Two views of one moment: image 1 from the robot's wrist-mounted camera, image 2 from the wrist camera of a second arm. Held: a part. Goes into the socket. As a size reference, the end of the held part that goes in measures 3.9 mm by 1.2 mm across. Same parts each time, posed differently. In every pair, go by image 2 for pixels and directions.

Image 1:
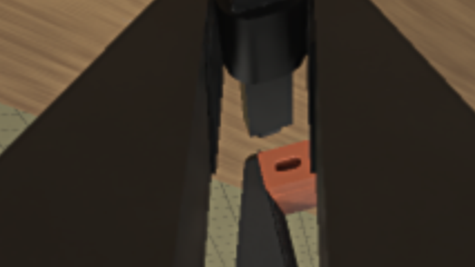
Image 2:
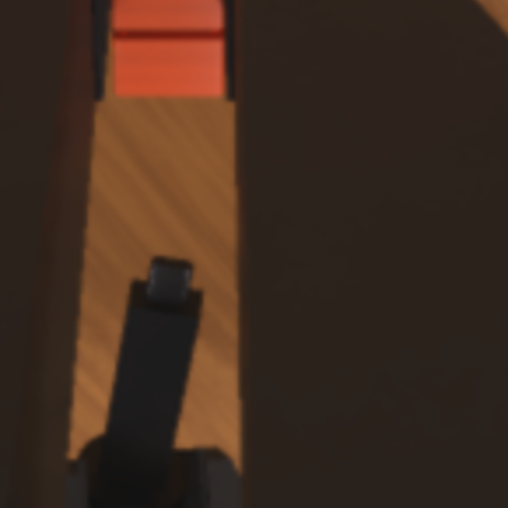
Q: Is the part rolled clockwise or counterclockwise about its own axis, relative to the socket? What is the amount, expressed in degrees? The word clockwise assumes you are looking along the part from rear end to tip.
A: Counterclockwise, 5°
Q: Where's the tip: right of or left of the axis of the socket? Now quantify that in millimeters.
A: 0 mm
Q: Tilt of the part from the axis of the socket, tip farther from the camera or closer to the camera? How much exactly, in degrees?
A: Closer, 4°
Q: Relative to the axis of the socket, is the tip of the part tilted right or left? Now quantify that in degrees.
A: Right, 8°

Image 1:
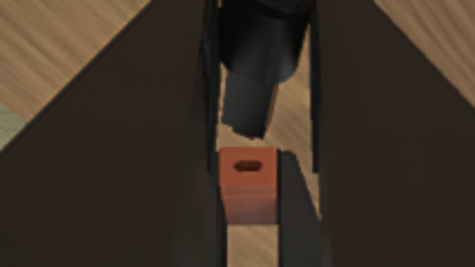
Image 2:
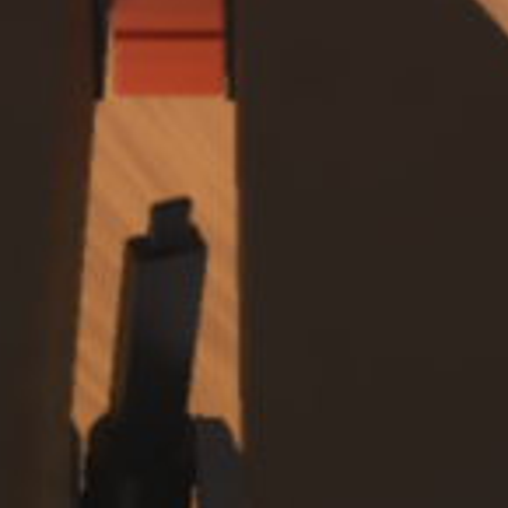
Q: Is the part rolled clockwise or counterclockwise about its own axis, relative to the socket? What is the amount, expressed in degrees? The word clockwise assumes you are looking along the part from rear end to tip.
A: Clockwise, 23°
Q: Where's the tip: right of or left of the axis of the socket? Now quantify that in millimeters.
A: 0 mm
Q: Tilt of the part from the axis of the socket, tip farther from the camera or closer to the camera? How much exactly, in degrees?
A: Closer, 1°
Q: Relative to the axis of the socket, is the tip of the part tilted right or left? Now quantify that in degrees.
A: Right, 6°

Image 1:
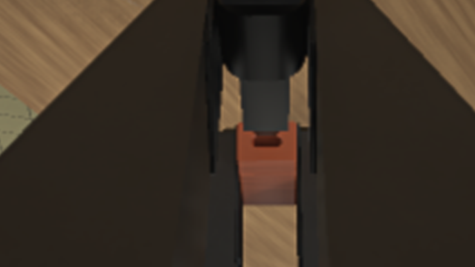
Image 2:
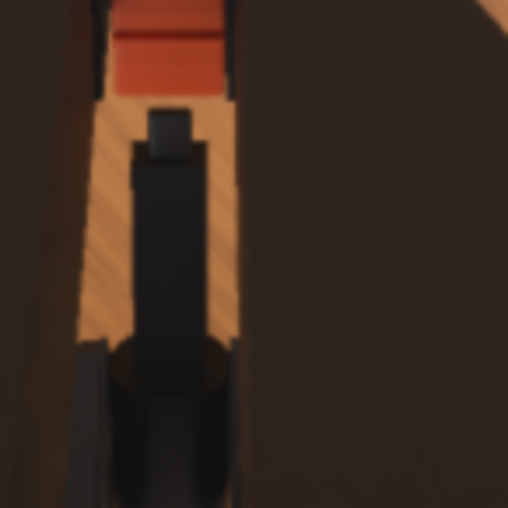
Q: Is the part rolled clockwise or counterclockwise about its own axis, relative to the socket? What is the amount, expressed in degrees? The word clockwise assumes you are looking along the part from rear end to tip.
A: 0°
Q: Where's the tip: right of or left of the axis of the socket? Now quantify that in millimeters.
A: 0 mm
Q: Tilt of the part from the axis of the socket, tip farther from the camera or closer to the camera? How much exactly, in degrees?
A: 0°
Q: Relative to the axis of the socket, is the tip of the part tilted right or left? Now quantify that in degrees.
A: 0°

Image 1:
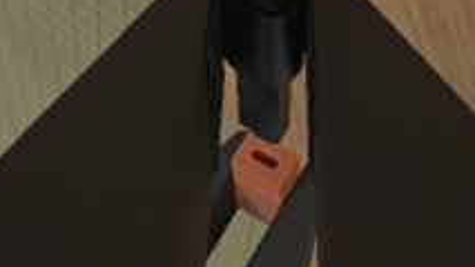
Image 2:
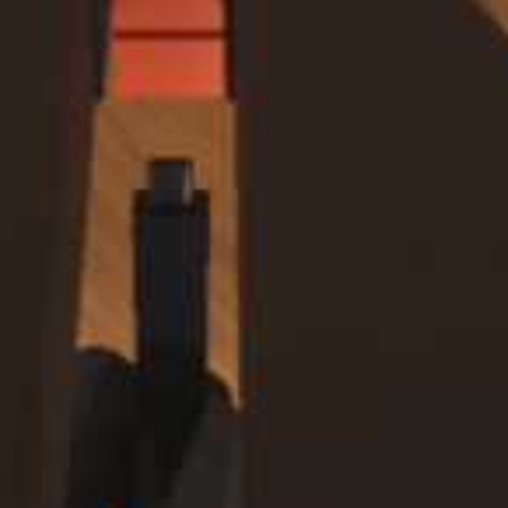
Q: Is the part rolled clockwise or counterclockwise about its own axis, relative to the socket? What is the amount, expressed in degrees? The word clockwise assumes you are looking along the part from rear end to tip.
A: 0°
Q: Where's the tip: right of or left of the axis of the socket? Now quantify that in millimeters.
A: 0 mm
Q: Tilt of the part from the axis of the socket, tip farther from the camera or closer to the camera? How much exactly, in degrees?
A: Closer, 1°
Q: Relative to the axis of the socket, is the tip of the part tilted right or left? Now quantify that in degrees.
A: 0°

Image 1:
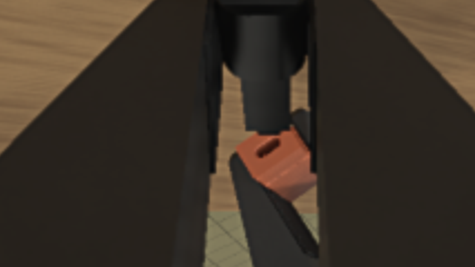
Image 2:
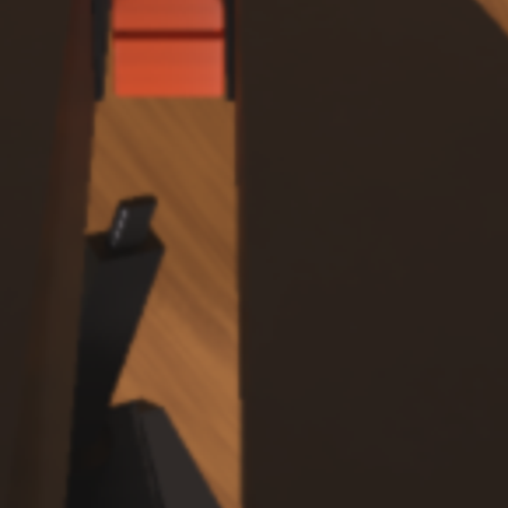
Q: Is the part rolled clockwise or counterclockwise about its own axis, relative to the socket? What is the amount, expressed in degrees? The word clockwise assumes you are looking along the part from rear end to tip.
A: Clockwise, 31°
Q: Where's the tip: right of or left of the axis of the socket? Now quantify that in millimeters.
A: Left, 3 mm
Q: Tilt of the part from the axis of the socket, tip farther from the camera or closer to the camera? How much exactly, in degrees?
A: 0°
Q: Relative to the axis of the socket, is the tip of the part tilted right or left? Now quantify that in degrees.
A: Right, 16°
